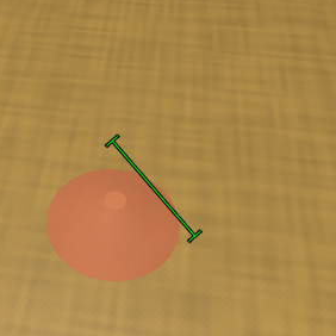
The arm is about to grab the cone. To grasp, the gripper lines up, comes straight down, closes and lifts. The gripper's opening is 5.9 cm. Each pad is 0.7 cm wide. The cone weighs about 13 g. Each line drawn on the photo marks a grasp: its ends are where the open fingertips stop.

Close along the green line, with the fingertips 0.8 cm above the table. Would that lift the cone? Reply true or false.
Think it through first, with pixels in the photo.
Open fingertips: (112, 140) and (194, 236)
Way in: clear.
Between the pads: nothing. They close 0.1 cm short of it.
Answer: false
